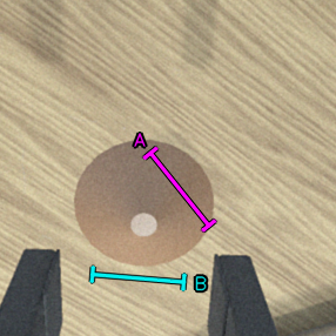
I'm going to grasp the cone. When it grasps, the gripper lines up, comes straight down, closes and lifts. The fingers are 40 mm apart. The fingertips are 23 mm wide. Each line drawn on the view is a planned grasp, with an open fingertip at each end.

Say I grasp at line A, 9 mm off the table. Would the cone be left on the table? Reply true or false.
true
